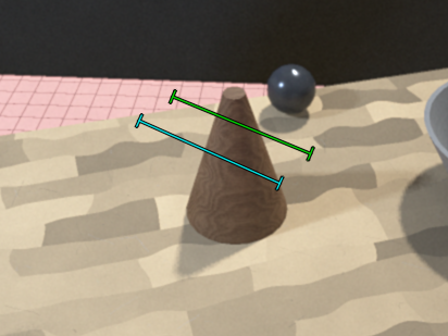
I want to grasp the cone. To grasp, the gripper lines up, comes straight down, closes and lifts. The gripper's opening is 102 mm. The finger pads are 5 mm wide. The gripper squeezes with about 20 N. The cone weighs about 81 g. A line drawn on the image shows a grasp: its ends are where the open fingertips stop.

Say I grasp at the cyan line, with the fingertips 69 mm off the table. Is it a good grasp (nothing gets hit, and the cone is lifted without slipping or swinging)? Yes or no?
No
